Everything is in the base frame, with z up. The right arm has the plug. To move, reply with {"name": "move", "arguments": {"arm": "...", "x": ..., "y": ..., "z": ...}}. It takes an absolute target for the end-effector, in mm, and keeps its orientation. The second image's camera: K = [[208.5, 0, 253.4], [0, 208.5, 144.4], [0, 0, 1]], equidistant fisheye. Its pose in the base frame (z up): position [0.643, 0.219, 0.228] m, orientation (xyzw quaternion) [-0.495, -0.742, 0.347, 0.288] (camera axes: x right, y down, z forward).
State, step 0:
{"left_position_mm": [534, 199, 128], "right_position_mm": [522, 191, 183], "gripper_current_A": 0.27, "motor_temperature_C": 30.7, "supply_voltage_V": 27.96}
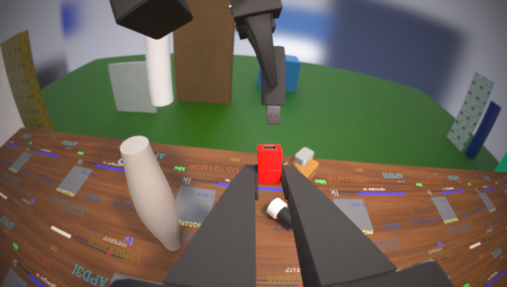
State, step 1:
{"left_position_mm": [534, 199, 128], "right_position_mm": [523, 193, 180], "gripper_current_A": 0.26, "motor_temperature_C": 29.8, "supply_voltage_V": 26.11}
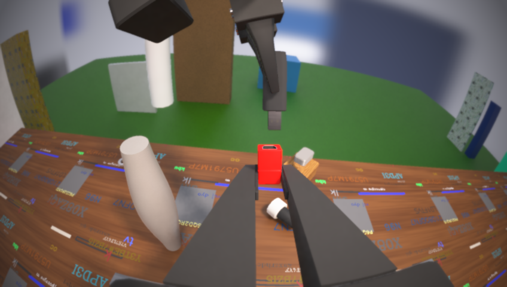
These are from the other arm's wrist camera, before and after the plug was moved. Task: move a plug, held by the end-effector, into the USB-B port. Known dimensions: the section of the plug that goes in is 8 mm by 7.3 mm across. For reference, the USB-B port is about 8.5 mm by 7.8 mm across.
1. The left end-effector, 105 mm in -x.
{"name": "move", "arguments": {"arm": "left", "x": 429, "y": 199, "z": 128}}
